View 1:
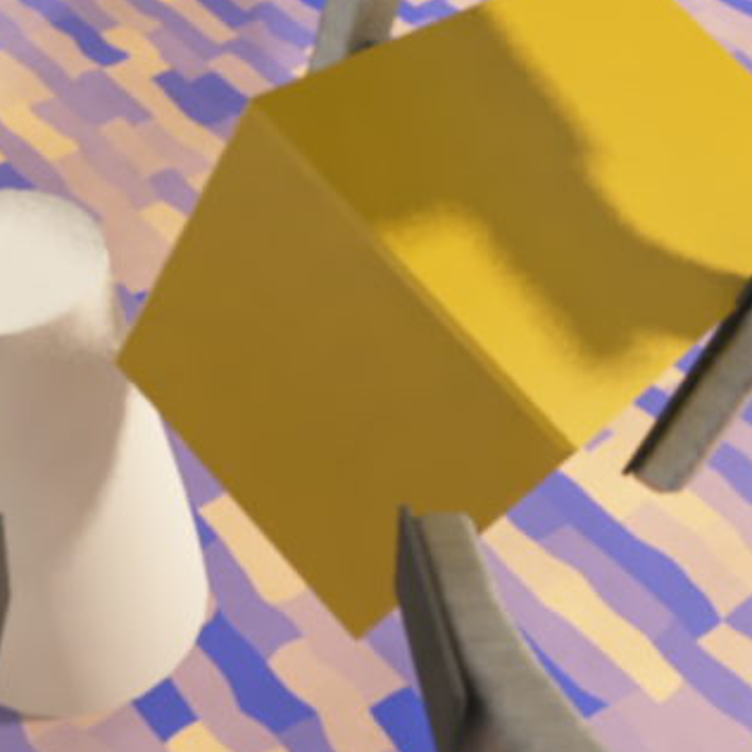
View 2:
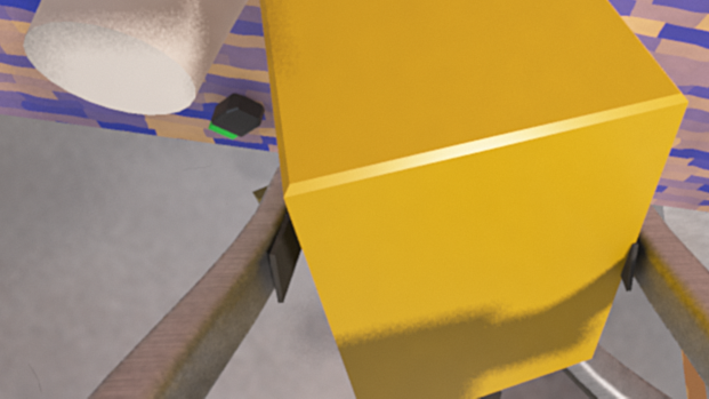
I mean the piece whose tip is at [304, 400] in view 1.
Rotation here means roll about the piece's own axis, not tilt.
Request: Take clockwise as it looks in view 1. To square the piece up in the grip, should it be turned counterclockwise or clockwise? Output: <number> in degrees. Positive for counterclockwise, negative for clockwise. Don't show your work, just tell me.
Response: +16

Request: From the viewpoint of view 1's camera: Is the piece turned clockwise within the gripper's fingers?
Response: yes
